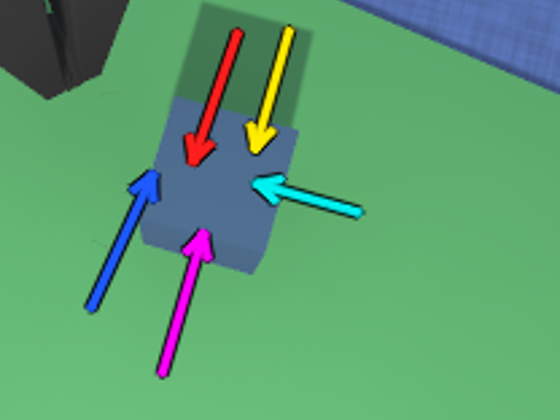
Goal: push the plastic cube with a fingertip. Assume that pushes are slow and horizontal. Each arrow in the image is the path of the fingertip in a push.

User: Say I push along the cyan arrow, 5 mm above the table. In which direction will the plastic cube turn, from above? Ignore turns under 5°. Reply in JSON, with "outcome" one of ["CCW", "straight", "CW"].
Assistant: {"outcome": "CCW"}
